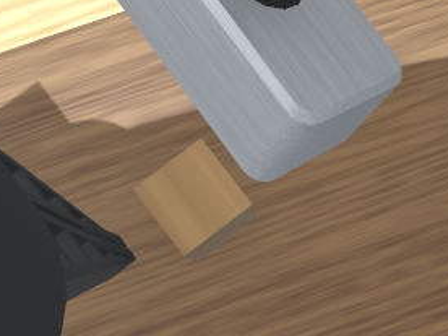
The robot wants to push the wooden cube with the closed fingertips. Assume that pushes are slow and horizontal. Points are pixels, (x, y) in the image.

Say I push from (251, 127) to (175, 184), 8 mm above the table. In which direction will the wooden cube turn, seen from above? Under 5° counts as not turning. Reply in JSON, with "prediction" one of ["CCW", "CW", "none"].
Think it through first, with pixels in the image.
In the image, it goes mostly left.
The center of mass is at (199, 204).
The push's line passes above the center of mass.
Pushing left, above the center of mass, turns it counterclockwise.
Answer: {"prediction": "CCW"}
